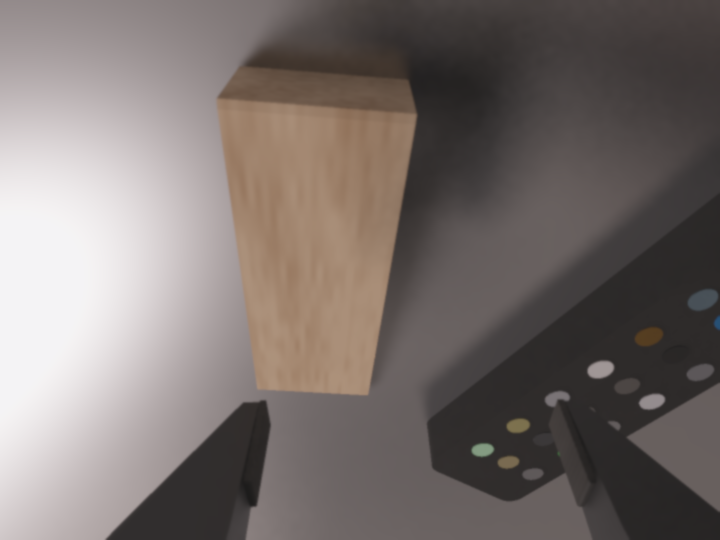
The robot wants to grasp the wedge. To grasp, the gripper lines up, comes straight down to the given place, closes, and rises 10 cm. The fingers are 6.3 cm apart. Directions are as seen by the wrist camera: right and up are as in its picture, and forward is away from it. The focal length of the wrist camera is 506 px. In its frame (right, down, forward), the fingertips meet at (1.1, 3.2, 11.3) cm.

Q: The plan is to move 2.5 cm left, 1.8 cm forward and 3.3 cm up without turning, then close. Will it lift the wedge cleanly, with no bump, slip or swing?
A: Yes

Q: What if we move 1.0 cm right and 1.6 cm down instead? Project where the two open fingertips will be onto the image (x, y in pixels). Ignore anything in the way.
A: (314, 483) and (597, 483)

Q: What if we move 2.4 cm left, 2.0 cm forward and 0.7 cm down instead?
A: (189, 419) and (429, 418)
